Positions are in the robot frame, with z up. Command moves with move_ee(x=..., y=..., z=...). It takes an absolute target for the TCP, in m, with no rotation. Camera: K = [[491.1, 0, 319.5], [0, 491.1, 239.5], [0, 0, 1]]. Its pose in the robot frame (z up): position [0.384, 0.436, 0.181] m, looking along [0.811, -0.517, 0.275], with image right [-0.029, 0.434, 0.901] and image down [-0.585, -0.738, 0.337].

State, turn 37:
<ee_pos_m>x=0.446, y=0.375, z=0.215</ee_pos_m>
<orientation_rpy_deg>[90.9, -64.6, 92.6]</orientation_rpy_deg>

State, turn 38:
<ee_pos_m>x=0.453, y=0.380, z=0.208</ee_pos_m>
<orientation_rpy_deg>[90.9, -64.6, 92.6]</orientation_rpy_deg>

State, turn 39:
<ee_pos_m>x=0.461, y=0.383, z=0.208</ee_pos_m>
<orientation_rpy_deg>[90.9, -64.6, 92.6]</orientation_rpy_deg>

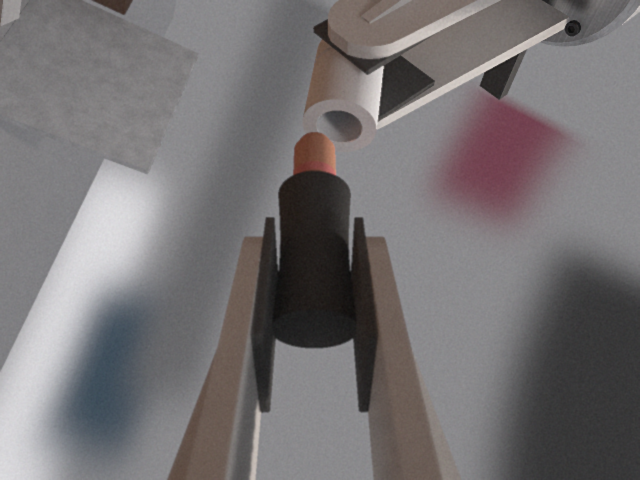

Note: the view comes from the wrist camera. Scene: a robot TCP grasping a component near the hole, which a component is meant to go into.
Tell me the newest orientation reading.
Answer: [90.9, -64.6, 92.6]
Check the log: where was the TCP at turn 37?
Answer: x=0.446, y=0.375, z=0.215
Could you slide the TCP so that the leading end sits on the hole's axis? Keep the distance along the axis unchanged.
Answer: move_ee(x=0.460, y=0.385, z=0.213)
